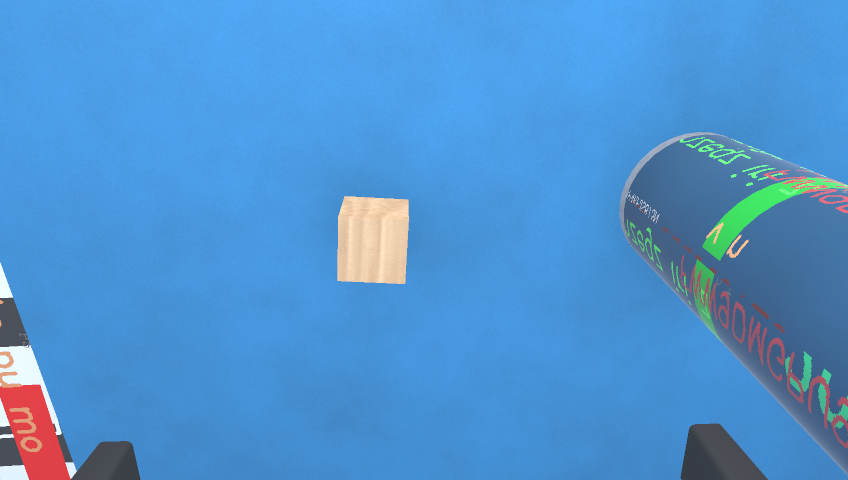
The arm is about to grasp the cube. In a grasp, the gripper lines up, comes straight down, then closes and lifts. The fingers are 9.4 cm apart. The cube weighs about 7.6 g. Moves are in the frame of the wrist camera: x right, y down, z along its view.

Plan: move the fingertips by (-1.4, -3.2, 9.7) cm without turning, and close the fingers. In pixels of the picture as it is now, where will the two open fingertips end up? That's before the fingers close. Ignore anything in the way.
(234, 261) and (517, 254)

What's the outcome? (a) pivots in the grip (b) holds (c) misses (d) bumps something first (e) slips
c

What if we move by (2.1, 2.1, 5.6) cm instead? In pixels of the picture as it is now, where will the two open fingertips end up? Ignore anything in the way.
(319, 468) and (673, 457)
